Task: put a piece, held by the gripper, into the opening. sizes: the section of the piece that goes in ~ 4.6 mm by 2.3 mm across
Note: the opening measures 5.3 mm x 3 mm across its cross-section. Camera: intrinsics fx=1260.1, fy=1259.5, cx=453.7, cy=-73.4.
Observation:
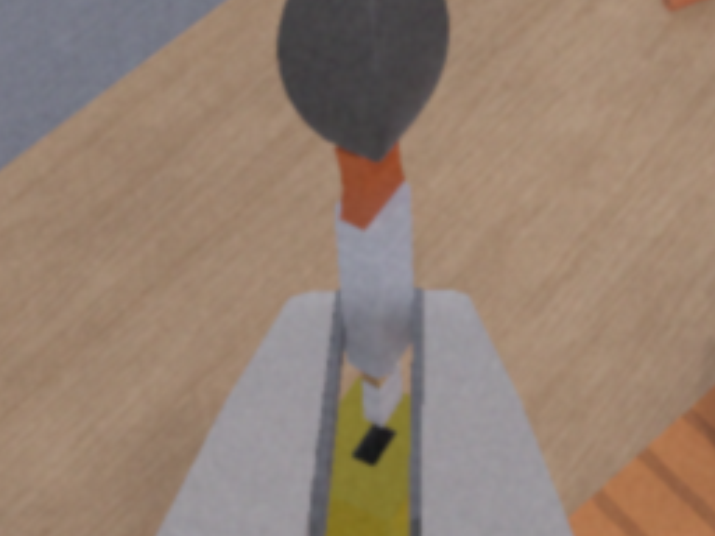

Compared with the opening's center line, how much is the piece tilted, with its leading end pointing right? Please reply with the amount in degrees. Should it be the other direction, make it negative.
-1
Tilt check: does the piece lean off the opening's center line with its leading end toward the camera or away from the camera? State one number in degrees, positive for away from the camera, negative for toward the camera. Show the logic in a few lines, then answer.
If it were straight, the piece would be seen about 39° from end-on
It's seen about 33° from end-on
Its back end leans 39 - 33 = 6° toward the camera, so its leading end points away from the camera
Final answer: 6
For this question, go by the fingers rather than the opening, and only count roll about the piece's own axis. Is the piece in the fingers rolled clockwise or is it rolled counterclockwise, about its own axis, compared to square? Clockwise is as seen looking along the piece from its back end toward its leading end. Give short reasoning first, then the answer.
Across its leading end, its midline runs from x=377, y=407 to x=390, y=414
Square in the fingers, that would run from x=375, y=411 to x=391, y=410
So it's rolled about 31° clockwise
Final answer: Clockwise
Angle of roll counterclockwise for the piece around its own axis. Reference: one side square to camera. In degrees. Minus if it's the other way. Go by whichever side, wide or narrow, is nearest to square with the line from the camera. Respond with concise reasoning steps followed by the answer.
Across its leading end, its midline runs from x=377, y=407 to x=390, y=414
Square to the camera, that would run from x=375, y=411 to x=391, y=410
So it's rolled about 35° clockwise
Final answer: -35
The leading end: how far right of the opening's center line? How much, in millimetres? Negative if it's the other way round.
1.5
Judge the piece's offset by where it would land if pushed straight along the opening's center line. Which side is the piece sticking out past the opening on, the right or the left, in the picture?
right
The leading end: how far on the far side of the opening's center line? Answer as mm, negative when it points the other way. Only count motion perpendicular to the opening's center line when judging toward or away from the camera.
-2.4
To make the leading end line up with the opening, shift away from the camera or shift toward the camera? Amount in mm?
Away, 2.4 mm
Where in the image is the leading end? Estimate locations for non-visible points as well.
x=383, y=411
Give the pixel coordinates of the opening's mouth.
x=374, y=444
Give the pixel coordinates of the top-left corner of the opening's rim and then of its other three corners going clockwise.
x=374, y=423, x=395, y=432, x=373, y=465, x=352, y=456
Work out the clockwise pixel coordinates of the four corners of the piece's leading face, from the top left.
x=385, y=395, x=398, y=402, x=382, y=427, x=368, y=419
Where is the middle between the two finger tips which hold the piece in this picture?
x=379, y=304
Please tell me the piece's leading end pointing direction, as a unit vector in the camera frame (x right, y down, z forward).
[0.00, 0.81, 0.59]
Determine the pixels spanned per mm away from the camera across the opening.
7.0
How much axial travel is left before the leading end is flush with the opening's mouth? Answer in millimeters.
8.6 mm
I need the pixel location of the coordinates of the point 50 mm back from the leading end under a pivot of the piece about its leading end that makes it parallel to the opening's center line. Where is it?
x=356, y=66
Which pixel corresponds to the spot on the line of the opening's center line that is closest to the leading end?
x=369, y=396
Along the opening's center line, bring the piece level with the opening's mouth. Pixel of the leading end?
x=387, y=459
